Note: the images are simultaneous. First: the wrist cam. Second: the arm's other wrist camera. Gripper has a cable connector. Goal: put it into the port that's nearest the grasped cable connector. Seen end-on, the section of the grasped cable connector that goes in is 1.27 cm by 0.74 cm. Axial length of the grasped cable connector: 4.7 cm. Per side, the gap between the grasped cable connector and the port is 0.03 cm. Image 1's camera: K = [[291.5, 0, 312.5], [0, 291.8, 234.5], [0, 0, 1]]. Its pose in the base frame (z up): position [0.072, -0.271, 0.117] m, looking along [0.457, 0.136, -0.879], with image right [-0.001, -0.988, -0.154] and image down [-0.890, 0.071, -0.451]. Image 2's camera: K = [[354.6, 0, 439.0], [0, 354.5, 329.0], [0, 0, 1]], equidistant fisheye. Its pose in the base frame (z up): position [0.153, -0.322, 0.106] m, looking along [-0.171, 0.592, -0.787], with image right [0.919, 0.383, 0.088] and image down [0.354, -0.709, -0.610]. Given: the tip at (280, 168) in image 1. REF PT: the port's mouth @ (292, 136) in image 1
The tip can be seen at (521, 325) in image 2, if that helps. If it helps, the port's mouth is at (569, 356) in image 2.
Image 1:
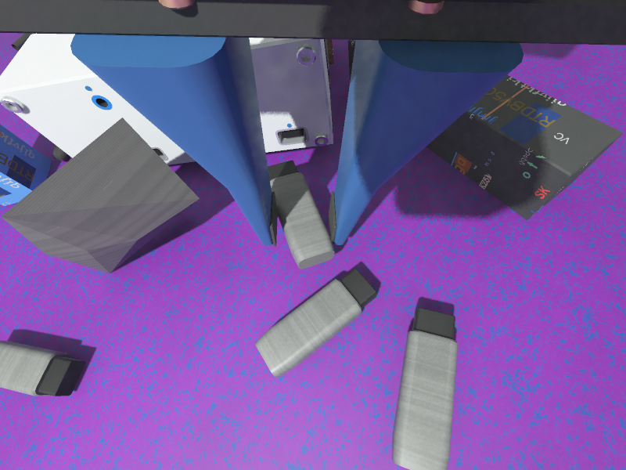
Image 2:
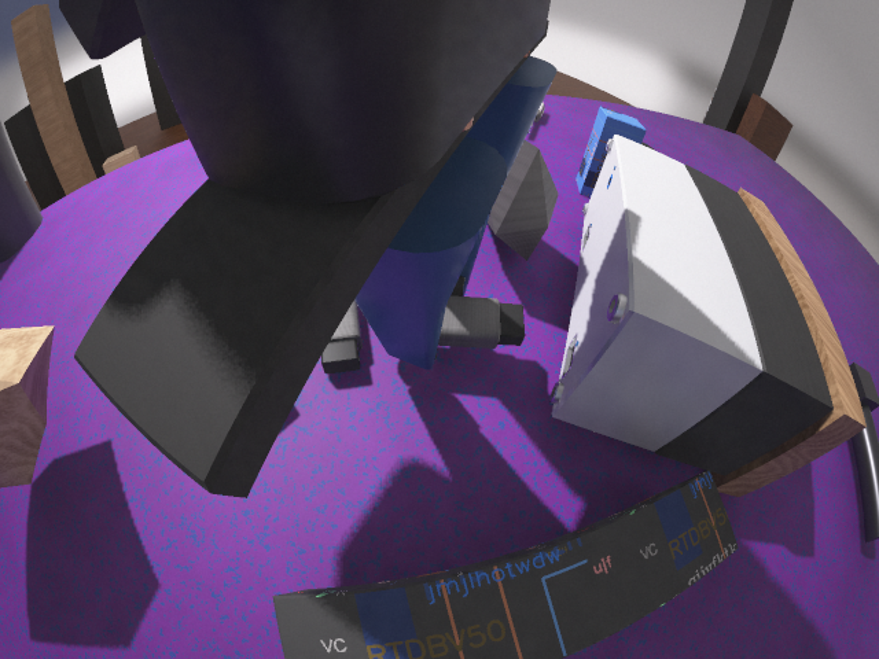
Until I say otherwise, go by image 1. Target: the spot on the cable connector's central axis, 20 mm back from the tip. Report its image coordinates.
(294, 204)
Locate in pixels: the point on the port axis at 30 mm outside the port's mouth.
(291, 188)
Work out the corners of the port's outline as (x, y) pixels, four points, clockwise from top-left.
(276, 131), (304, 128), (307, 140), (281, 144)
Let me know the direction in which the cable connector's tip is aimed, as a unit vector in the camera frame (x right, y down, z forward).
[-0.34, -0.84, 0.42]
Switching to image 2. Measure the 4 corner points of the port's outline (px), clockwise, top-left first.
(576, 334), (571, 365), (562, 378), (568, 347)
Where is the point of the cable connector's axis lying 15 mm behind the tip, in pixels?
(477, 322)
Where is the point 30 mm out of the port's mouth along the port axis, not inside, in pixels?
(484, 324)
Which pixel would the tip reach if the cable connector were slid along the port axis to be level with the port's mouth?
(571, 343)
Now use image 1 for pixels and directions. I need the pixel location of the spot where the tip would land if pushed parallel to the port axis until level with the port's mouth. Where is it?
(281, 138)
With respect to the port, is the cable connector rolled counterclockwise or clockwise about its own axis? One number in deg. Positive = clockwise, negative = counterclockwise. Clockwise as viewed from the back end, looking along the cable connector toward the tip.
10
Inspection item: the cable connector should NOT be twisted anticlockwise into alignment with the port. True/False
False
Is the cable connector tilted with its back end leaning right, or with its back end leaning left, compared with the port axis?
right
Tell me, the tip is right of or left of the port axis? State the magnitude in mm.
5.3 mm left
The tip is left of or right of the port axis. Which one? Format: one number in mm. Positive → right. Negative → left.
-5.3
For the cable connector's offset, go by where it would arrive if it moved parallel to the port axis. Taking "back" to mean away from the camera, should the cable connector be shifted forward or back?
forward
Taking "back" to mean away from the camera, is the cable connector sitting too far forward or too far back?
too far back
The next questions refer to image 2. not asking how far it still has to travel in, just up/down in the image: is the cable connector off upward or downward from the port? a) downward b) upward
b
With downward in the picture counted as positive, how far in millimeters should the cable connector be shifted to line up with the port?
+4.0 mm
